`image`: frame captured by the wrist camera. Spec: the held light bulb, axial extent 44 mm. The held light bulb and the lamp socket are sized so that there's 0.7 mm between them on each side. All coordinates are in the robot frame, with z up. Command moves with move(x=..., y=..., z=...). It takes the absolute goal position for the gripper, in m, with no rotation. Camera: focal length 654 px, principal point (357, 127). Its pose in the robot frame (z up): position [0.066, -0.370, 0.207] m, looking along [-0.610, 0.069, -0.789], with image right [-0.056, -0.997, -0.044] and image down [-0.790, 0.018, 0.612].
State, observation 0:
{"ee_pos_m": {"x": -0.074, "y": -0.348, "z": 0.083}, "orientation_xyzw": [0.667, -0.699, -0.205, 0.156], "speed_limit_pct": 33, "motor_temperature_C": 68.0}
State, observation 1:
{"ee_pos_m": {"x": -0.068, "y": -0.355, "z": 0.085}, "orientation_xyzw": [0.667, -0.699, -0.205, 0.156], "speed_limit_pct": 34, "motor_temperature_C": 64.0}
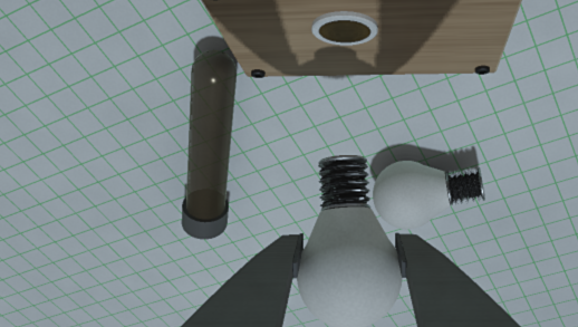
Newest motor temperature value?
64.0 C
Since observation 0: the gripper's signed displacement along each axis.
{"x": 0.006, "y": -0.007, "z": 0.002}
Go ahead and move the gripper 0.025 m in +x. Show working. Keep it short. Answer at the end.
Now at {"x": -0.068, "y": -0.355, "z": 0.085}
Move by {"x": 0.025, "y": 0.000, "z": 0.000}
x: -0.068 + 0.025 = -0.043
y: -0.355 + 0.000 = -0.355
z: 0.085 + 0.000 = 0.085
Answer: move(x=-0.043, y=-0.355, z=0.085)
